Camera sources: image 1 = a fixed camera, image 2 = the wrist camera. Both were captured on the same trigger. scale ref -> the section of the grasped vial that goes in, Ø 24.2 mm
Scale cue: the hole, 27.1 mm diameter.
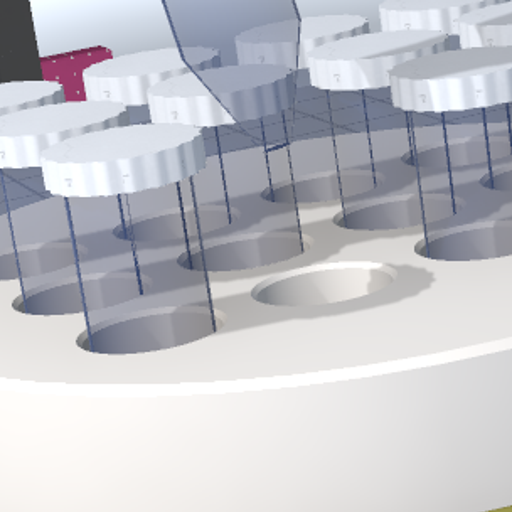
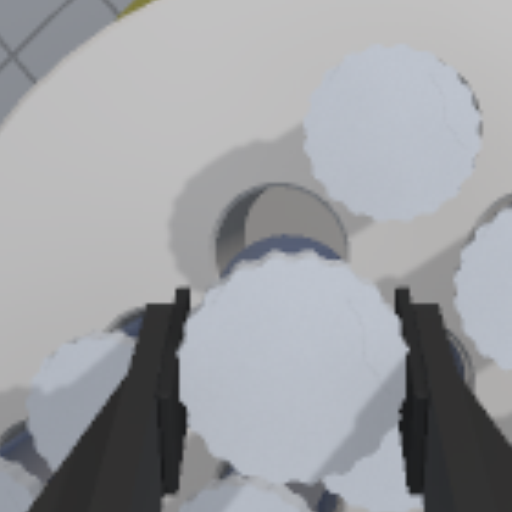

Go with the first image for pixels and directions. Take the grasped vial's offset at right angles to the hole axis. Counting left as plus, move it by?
-5.2 mm

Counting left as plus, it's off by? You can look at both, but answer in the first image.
5.2 mm

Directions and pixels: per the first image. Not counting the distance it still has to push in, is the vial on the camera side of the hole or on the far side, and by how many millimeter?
On the far side, 4.0 mm.

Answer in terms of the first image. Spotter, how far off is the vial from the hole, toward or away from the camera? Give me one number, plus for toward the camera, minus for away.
-4.0 mm

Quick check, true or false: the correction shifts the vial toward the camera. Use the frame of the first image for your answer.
True

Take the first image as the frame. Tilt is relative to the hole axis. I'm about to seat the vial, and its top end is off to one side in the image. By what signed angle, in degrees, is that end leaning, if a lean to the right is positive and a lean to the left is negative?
-10°

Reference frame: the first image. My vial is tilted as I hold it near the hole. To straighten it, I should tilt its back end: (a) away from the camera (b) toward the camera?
b
